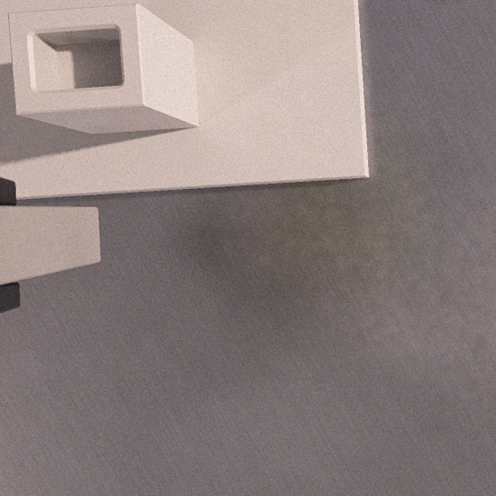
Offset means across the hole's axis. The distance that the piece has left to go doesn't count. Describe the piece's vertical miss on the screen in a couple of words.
Too far down
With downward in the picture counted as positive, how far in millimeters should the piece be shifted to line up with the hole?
-38 mm
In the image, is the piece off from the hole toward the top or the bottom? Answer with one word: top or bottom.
bottom
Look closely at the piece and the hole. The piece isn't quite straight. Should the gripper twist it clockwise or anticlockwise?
anticlockwise
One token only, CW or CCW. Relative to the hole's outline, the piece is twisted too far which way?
CW
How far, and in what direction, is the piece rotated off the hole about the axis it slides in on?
2 degrees clockwise
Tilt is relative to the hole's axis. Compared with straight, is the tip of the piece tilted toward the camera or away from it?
The tip is tilted 8° away from the camera.
